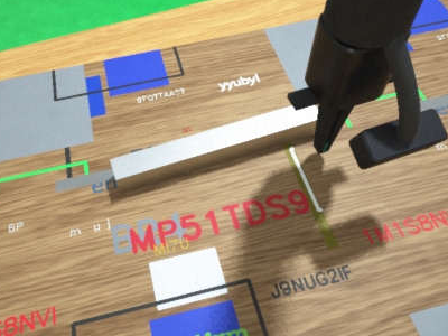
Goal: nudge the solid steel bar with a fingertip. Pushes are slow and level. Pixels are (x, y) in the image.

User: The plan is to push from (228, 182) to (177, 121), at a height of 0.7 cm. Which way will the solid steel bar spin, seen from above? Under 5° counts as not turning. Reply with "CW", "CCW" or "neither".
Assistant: CW
